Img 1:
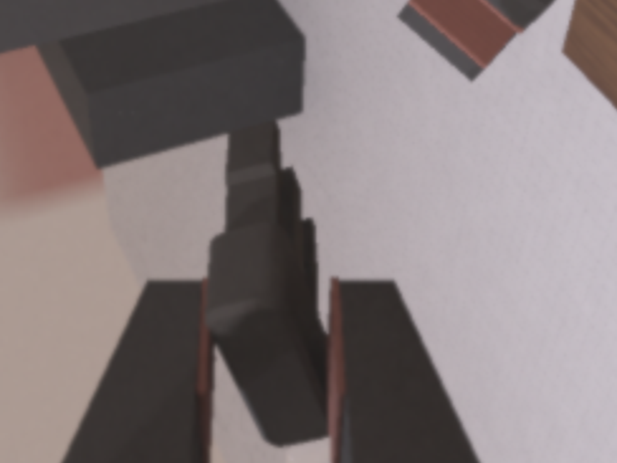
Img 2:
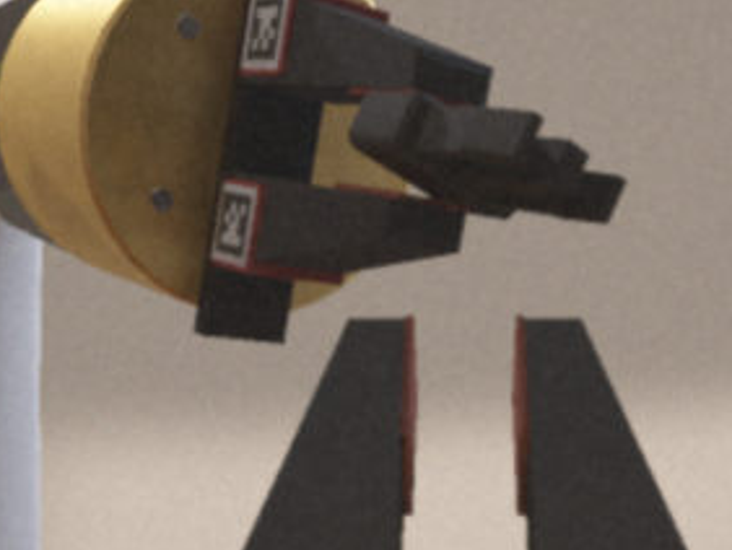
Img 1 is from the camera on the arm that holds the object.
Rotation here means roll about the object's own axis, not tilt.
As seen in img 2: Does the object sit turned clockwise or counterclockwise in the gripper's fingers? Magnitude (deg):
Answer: 17.3° clockwise
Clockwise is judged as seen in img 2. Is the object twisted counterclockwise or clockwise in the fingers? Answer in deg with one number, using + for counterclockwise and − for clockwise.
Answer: -17.3
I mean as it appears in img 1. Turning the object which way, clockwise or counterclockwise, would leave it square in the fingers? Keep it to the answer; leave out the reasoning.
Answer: clockwise
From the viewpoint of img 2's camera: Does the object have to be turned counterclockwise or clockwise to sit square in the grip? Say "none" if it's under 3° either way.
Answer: counterclockwise
